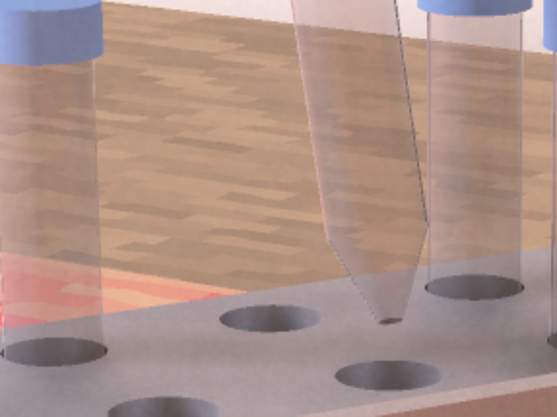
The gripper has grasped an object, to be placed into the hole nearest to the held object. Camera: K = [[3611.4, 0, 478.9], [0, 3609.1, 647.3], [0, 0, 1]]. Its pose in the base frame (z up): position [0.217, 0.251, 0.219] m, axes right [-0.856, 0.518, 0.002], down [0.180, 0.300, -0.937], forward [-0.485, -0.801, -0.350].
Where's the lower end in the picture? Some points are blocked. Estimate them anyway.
x=390, y=321

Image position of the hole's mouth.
x=389, y=375

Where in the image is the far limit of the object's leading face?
x=390, y=318

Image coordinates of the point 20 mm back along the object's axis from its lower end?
x=373, y=202

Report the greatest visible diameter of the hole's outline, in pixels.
108 px

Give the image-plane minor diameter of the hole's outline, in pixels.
30 px

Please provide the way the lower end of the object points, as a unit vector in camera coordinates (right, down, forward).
[0.13, 0.94, 0.32]

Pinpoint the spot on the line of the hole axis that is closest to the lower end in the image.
x=388, y=325

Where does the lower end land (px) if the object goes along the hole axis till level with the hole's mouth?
x=391, y=370

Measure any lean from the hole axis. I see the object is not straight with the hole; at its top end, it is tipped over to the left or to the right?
It is tipped to the left.

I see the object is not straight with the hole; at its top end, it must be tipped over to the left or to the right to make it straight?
It must be tipped to the right.

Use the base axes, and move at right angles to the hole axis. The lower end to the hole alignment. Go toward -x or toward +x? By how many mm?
+x, 1.7 mm

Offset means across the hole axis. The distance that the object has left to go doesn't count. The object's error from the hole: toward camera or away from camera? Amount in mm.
Away from camera, 2.8 mm.

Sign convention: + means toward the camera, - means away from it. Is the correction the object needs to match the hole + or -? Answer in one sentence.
The correction is +.

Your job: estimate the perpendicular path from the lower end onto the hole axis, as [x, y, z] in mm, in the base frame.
[1.7, 2.3, 0.0]

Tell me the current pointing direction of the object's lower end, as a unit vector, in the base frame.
[-0.10, 0.09, -0.99]

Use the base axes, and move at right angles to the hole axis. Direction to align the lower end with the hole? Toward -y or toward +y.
+y
